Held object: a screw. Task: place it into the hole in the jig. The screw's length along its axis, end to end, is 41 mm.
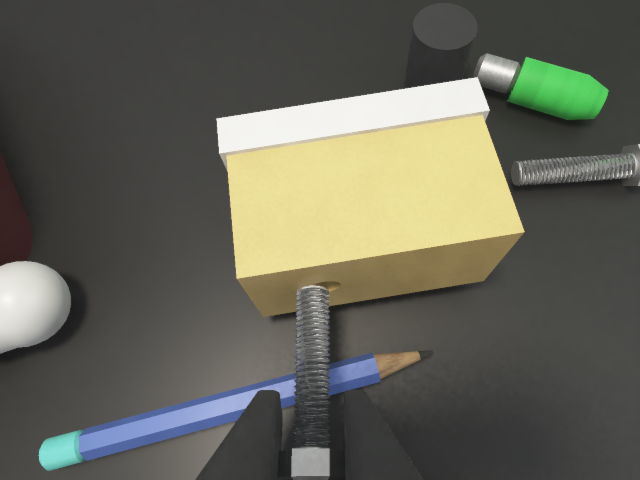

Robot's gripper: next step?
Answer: Tilt the screw's tail end 8° to the right and 5° further from the camera, pivoting on its tip. Move the screw 2.6 mm to the right and 0.9 mm further from the camera. Then slide it straight in.
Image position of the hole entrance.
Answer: (323, 287)
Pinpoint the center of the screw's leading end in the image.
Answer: (312, 291)
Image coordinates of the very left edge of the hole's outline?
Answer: (306, 290)
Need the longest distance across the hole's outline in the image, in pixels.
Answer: 35 px
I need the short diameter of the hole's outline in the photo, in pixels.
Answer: 11 px
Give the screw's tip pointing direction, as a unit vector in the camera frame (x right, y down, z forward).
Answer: [0.00, -0.88, 0.48]
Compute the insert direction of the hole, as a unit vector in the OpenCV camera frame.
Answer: [-0.15, -0.90, 0.40]
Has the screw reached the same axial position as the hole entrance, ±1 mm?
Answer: Yes
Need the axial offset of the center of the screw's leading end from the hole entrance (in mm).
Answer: 0.8 mm
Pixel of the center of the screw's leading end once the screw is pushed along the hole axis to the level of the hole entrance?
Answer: (312, 288)
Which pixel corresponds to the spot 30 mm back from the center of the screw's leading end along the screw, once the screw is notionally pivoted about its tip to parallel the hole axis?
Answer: (332, 423)
